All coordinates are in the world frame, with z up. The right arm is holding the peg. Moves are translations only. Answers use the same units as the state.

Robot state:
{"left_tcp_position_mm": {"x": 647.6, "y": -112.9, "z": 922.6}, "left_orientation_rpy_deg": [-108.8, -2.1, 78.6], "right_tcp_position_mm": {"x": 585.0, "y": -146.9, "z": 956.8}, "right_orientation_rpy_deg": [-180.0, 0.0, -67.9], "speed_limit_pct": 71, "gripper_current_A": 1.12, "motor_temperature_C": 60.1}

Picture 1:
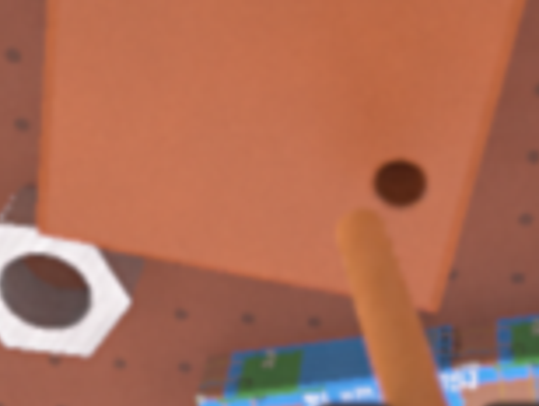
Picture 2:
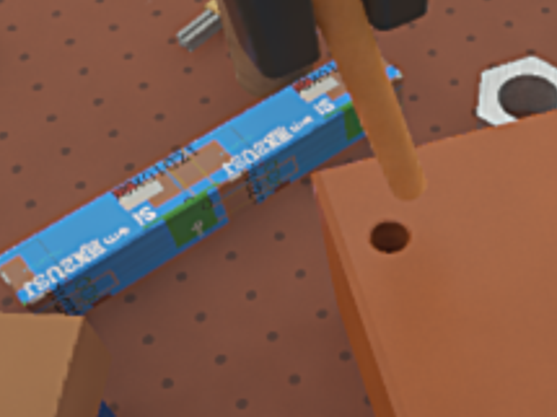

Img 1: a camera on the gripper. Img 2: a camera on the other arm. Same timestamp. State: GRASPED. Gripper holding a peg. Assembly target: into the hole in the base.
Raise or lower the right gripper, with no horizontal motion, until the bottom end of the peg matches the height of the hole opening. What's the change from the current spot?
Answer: {"x": 0.0, "y": 0.0, "z": -11.3}
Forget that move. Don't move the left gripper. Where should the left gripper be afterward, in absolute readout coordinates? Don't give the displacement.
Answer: {"x": 647.6, "y": -112.9, "z": 922.6}
